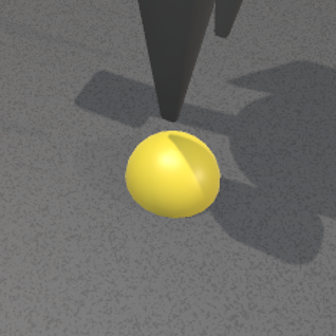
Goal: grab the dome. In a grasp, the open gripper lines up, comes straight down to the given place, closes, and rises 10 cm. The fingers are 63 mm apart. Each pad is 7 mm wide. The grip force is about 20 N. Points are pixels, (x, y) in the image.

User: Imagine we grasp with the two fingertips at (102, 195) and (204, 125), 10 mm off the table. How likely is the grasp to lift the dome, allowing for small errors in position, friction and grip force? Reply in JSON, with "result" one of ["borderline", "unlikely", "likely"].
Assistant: {"result": "borderline"}
